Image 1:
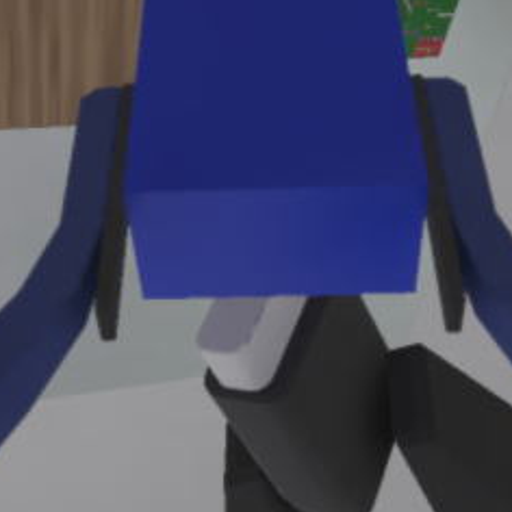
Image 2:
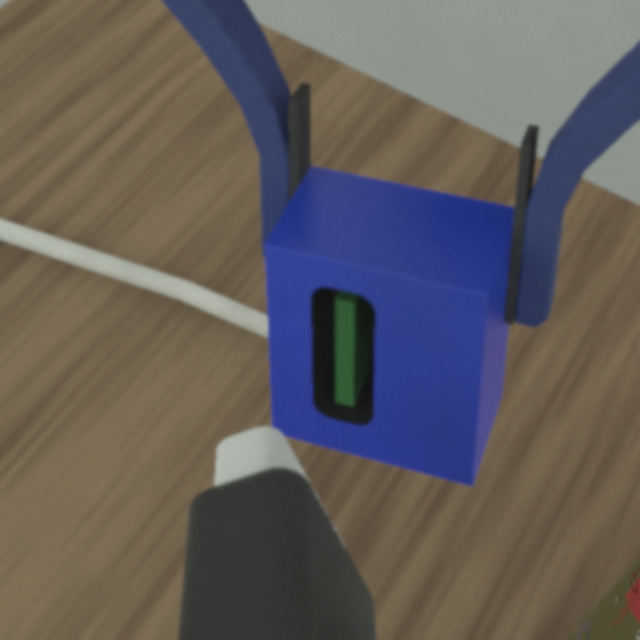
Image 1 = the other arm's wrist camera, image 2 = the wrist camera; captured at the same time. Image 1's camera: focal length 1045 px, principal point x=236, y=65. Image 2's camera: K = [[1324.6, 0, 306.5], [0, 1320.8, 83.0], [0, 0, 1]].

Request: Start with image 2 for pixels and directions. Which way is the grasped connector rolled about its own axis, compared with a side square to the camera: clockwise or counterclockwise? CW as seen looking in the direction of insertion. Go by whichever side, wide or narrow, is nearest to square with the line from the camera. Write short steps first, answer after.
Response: Across its tip, its midline runs from x=251, y=512 to x=315, y=490
Square to the camera, that would run from x=248, y=502 to x=318, y=501
So it's rolled about 23° counterclockwise
Answer: Counterclockwise

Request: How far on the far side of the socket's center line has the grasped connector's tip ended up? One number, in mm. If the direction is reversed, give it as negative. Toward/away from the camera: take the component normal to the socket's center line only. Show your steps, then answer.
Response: Image 2: tip at x=283, y=501, socket at x=342, y=358
Image 1: tip at x=249, y=278, socket at x=241, y=180
Let g be the gap along the axis, d the offset away from image 2's camera, and s the offset to the right in image 2
s ≈ 0.7 mm
In image 2 it looks 17.0 mm out along the axis: 0.74 g + 0.67 d = 17.0
In image 1 it looks 12.4 mm out along the axis: 0.65 g - 0.73 d - 0.19 s = 12.4
Solving: g = 21.3 mm, d = 1.8 mm
Answer: 1.8

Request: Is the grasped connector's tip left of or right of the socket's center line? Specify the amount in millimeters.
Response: Right, 0.7 mm

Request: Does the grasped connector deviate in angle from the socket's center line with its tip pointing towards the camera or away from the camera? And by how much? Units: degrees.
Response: Away, 13°

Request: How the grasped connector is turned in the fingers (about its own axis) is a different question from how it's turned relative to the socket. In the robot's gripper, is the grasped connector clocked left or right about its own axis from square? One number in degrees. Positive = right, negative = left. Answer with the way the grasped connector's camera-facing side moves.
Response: -23

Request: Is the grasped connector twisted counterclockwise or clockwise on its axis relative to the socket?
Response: Counterclockwise

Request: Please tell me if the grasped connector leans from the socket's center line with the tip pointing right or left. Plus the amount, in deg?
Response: Left, 18°

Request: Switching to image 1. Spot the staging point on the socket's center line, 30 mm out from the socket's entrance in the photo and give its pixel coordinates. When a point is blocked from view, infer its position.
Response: x=251, y=331

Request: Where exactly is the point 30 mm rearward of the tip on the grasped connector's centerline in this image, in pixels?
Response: x=332, y=414

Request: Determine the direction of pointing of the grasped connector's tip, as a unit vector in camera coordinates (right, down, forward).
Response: [-0.40, -0.75, -0.53]

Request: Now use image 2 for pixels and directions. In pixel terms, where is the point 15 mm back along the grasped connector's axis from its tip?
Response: x=283, y=608

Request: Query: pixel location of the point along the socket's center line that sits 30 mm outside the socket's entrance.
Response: x=252, y=552

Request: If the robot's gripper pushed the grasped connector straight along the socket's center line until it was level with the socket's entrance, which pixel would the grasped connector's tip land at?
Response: x=343, y=370

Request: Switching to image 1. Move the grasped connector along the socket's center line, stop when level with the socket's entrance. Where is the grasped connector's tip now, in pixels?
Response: x=242, y=166

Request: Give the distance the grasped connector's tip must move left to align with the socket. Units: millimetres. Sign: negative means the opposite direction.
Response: 0.2

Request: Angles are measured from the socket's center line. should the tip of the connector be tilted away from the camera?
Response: no

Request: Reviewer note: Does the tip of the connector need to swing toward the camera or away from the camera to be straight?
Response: The tip needs to swing 9° toward the camera.
